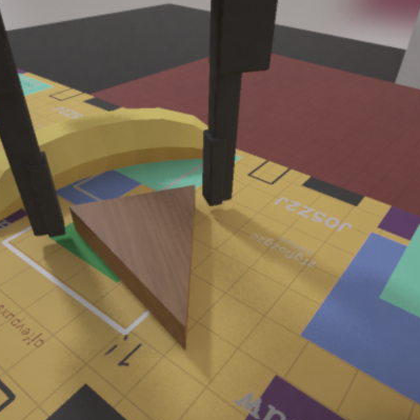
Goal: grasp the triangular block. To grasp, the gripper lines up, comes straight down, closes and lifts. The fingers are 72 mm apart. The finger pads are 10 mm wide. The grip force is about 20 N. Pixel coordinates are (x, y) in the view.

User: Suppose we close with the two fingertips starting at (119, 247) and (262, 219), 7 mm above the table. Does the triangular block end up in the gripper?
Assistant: No
